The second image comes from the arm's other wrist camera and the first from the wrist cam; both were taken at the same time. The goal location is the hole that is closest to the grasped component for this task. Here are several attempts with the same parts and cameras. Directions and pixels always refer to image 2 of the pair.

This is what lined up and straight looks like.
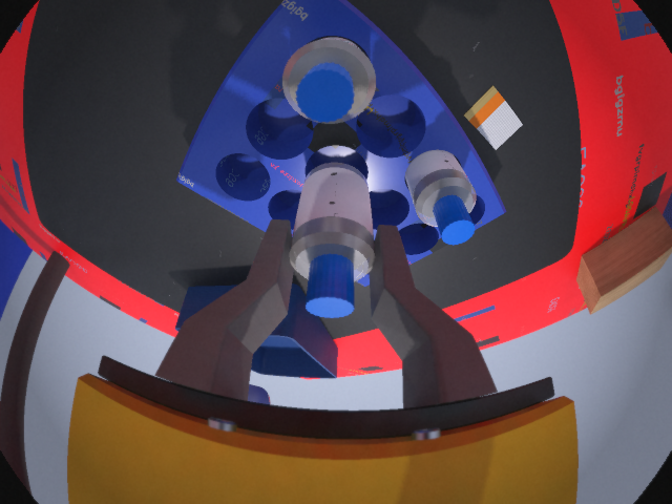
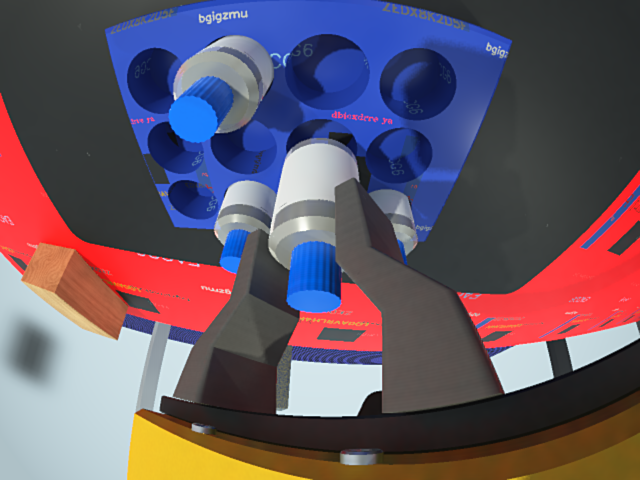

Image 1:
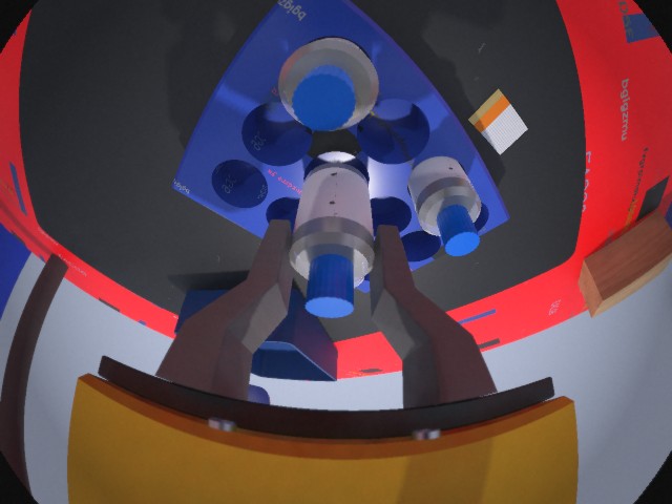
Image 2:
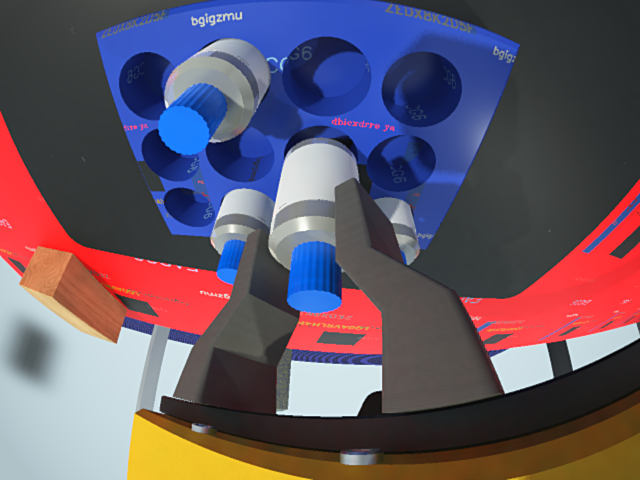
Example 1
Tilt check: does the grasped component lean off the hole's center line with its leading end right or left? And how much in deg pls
0 degrees

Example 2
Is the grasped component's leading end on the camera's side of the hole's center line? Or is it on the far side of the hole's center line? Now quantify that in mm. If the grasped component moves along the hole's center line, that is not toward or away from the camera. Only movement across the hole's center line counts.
0.0 mm
